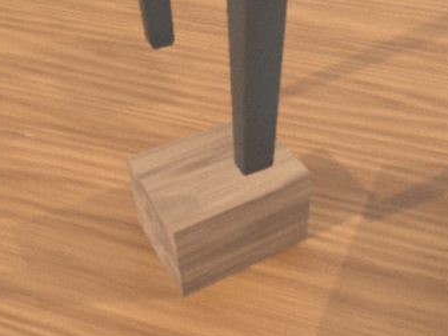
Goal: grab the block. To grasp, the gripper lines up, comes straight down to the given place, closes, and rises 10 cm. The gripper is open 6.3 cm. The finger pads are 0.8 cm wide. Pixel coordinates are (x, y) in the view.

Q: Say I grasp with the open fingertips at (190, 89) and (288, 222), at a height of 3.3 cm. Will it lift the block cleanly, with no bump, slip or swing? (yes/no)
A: no
